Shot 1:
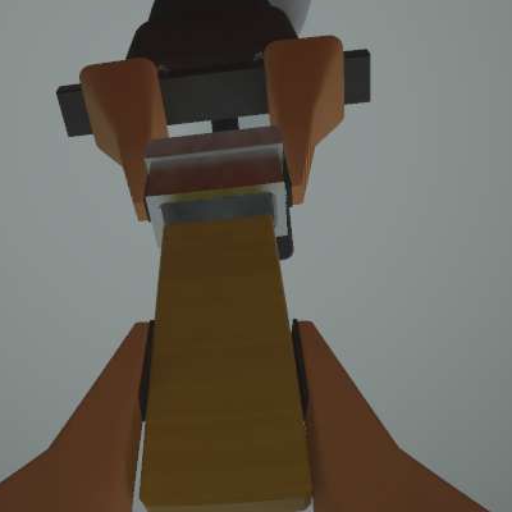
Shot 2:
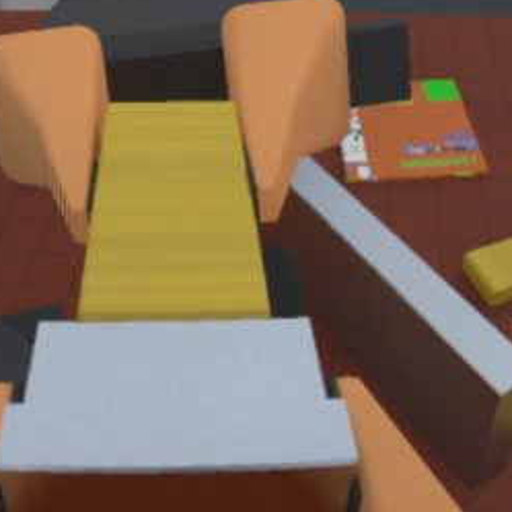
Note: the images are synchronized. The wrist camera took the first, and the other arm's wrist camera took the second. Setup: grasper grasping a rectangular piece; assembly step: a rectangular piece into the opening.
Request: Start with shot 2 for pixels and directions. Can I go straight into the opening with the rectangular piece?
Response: Yes. It's lined up and straight, so slide it straight in.
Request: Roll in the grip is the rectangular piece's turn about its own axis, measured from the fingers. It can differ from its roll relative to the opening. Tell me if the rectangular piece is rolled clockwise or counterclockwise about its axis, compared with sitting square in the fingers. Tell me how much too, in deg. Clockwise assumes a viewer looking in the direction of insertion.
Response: counterclockwise, 6.0°
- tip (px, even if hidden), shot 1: (218, 231)
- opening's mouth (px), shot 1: (218, 217)
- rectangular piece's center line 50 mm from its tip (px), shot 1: (225, 429)
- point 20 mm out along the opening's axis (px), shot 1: (220, 277)
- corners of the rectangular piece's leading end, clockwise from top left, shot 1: (168, 225), (267, 214), (268, 236), (172, 246)
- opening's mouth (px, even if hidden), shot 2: (174, 371)
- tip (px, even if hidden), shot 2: (174, 344)
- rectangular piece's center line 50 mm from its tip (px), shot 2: (172, 155)
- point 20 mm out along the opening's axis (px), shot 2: (173, 274)
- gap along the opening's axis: 4.8 mm
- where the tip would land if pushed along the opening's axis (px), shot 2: (174, 369)
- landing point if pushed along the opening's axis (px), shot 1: (218, 218)
